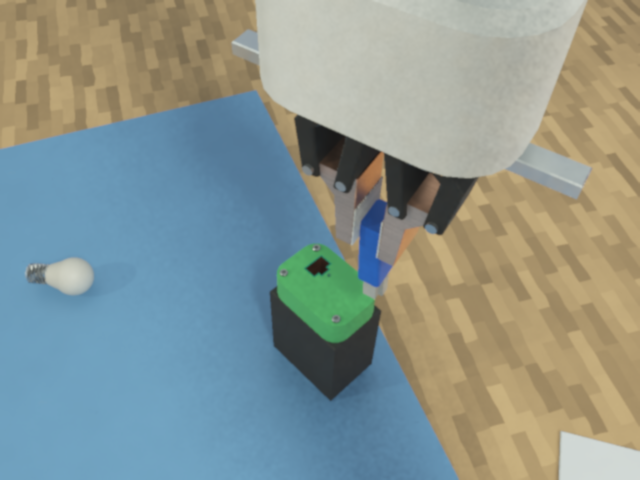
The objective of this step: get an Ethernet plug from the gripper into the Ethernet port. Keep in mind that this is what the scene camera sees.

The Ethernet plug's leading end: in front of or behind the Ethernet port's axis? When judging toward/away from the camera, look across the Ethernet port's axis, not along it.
In front
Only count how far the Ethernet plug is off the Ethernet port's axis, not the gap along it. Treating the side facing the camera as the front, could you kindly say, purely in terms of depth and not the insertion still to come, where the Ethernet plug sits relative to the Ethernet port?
In front of it
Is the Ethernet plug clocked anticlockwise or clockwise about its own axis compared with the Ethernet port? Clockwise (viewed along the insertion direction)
Anticlockwise
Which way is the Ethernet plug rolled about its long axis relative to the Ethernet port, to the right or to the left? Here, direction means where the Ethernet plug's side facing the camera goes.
Right
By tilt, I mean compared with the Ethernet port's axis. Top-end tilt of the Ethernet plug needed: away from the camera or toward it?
The top end needs tilting 3° away from the camera.
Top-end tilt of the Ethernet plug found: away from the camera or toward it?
The top end is tilted 3° toward the camera.
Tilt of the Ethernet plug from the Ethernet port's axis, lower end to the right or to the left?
Right
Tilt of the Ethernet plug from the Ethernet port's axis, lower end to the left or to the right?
Right
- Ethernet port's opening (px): (317, 266)
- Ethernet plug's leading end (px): (374, 287)
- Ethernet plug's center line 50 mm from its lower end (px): (379, 225)
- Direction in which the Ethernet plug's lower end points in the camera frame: [0.03, 0.58, 0.81]
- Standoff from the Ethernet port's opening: 23.2 mm
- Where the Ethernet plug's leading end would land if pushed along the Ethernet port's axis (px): (370, 313)
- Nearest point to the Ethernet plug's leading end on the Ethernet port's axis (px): (318, 239)
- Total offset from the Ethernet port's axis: 40.1 mm
